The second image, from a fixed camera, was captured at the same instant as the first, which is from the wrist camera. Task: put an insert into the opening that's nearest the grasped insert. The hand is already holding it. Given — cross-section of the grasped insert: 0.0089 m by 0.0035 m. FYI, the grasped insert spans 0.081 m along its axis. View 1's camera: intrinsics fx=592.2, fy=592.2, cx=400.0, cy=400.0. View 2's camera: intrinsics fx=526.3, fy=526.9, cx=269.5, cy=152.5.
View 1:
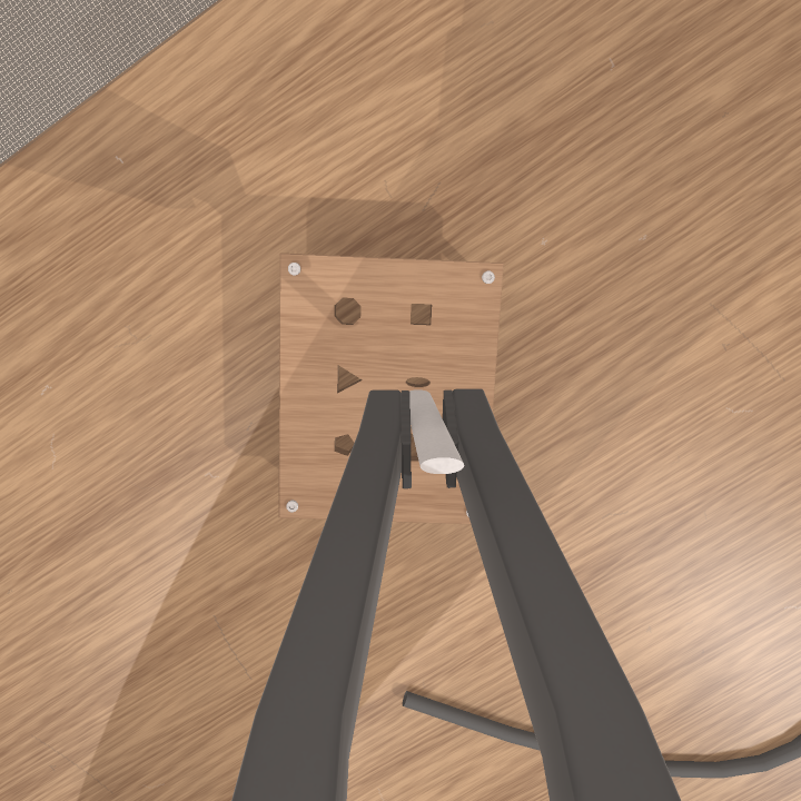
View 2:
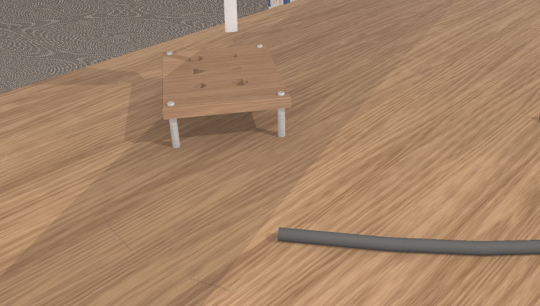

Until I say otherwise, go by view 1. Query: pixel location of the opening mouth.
(417, 382)

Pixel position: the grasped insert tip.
(417, 394)

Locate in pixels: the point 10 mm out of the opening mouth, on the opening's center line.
(419, 386)

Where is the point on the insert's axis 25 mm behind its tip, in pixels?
(422, 410)

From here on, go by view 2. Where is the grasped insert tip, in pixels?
(231, 31)

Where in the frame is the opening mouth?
(235, 68)

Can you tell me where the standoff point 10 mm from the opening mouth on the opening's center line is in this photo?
(234, 55)

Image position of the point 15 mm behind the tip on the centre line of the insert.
(230, 9)

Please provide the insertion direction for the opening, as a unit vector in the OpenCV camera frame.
[0.02, 0.85, 0.52]

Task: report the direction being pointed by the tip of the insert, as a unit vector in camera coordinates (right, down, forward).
[0.00, 0.86, 0.52]

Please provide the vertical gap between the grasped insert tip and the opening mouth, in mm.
27.7

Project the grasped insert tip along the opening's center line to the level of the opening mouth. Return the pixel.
(233, 68)

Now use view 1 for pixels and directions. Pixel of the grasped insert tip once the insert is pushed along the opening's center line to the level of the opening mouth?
(414, 382)

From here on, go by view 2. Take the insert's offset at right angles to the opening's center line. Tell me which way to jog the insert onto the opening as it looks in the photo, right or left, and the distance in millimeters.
Right, 1.4 millimeters

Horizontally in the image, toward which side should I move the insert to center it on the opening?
The right.

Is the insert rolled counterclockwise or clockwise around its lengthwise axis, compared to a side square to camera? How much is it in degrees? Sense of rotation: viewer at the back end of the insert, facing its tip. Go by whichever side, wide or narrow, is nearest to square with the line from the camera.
Can't tell exactly from this view: somewhere between 2° counterclockwise and 39° counterclockwise. I'd look again from closer, or from another side.

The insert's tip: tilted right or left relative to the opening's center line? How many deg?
1° left

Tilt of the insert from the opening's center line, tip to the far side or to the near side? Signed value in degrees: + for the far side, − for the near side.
0

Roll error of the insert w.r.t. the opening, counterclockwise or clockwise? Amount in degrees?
3° counterclockwise
